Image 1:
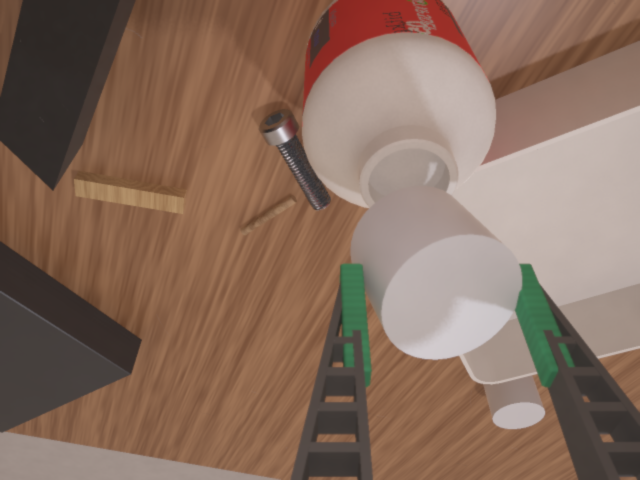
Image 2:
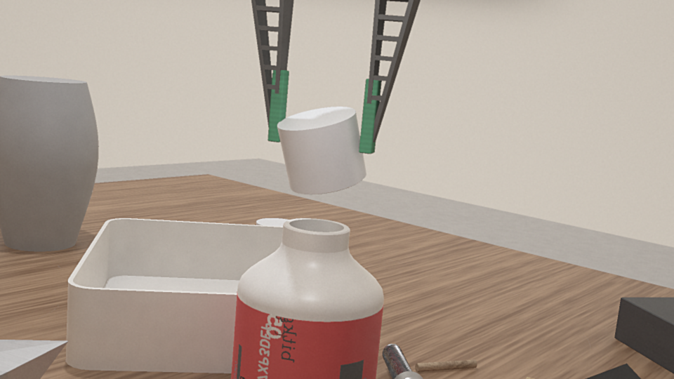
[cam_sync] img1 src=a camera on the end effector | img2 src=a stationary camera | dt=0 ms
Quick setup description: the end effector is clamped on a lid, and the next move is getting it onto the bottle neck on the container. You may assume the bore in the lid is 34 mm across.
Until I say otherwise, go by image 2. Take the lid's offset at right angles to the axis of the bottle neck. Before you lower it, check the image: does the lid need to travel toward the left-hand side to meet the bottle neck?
Yes
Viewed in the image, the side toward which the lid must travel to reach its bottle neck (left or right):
Left
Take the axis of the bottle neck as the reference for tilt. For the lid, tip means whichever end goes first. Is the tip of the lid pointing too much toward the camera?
No
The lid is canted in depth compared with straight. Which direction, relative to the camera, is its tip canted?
Away from the camera
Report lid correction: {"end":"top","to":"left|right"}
{"end":"top","to":"right"}
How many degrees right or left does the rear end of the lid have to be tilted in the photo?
15° right.
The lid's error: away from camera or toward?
Away from the camera.
